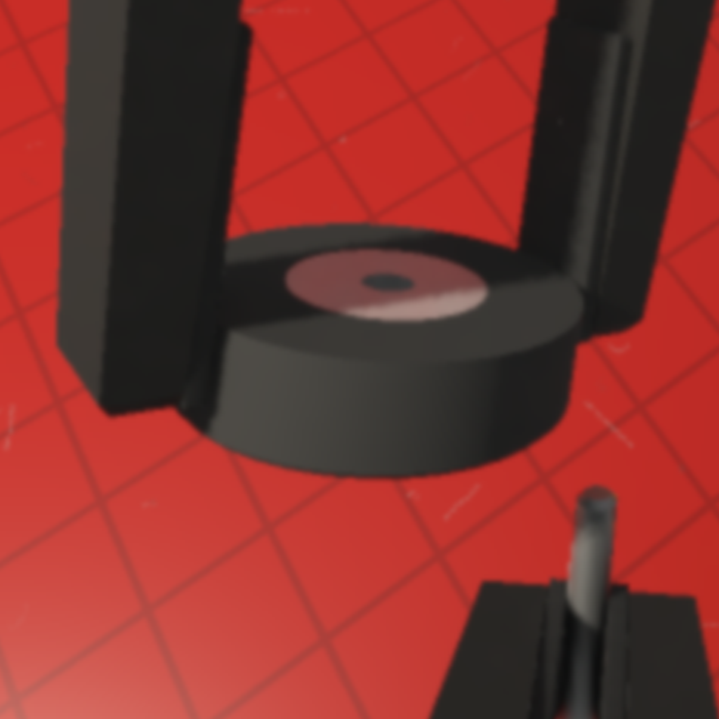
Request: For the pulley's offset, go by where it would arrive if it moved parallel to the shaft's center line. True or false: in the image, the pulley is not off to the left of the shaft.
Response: False
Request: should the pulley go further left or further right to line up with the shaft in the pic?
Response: further right
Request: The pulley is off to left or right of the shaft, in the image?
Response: Left
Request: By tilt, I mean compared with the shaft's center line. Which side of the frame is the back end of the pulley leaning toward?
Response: Right
